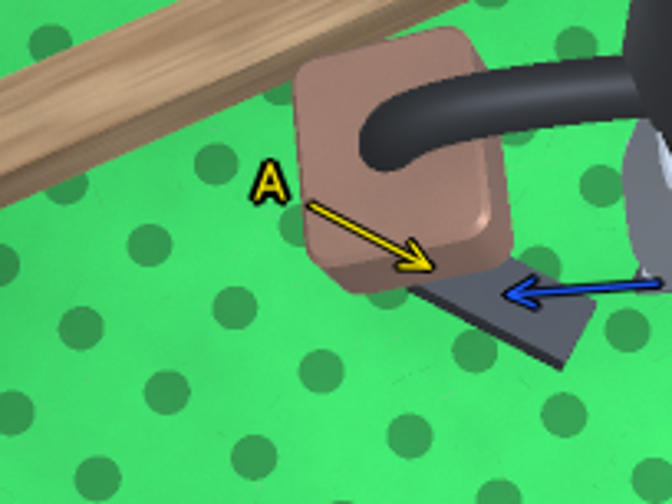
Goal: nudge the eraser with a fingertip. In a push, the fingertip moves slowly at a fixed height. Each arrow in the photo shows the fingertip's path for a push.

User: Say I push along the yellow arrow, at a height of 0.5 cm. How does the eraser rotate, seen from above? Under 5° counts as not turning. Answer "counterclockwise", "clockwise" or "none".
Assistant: none
